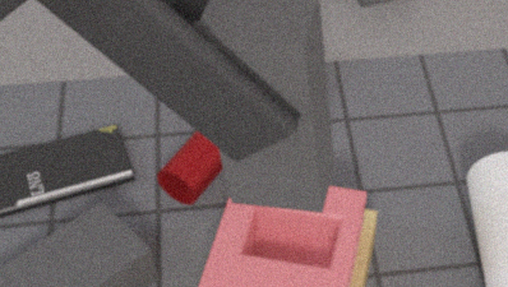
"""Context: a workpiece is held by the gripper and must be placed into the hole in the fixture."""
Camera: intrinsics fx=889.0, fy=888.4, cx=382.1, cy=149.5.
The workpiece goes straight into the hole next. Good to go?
No. Swing the workpiece's back end 4 degrees right and 2 degrees towards the camera, pivoting on its leading end. Shift the workpiece 2 mm right. Then slide it straight in.

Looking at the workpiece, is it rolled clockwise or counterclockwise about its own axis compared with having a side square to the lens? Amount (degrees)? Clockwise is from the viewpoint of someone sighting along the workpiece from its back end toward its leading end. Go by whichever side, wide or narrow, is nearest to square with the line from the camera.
Clockwise, 20 degrees
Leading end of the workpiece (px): (283, 184)
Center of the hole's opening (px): (292, 234)
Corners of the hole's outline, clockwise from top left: (256, 204), (341, 217), (329, 266), (241, 252)
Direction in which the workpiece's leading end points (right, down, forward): [0.02, 0.68, 0.74]
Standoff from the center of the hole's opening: 25 mm
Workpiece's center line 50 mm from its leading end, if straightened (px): (279, 58)
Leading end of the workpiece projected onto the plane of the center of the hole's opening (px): (285, 233)
